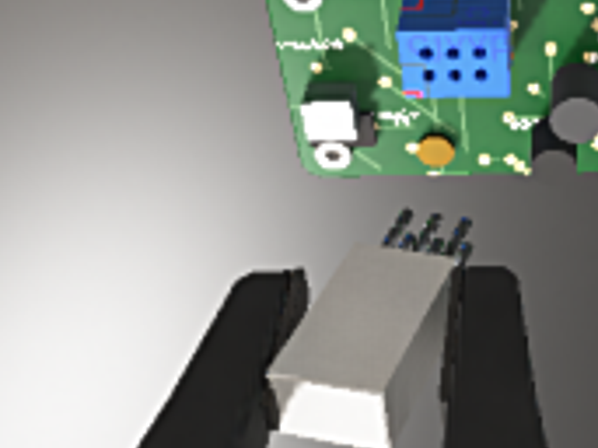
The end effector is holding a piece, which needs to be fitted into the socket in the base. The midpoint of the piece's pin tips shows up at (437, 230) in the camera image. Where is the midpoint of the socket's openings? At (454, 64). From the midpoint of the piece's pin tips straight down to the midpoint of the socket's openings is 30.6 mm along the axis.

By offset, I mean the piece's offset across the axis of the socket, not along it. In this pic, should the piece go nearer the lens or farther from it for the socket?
Nearer
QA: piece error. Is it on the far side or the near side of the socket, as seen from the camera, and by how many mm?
Far side, 2.0 mm
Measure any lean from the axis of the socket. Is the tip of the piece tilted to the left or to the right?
The tip is tilted to the right.
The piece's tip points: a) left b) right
b
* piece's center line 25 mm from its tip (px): (349, 378)
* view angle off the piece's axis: 42°
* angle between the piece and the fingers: 16°
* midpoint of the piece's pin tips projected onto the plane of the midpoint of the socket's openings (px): (456, 77)
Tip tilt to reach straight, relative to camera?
2° toward the camera.
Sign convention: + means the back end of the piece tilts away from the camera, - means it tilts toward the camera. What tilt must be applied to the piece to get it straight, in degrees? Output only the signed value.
+2
